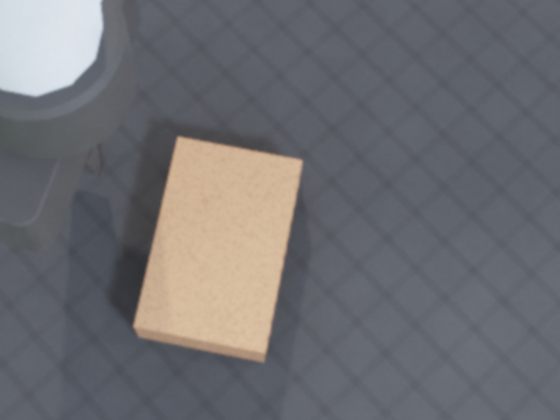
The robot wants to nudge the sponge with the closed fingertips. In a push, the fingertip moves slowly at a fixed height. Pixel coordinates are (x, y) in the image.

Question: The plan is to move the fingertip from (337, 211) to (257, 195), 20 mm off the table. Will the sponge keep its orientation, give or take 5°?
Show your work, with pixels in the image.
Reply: In the image, it goes mostly left.
The center of mass is at (220, 248).
The push's line passes above the center of mass.
Pushing left, above the center of mass, turns it counterclockwise.
Answer: No
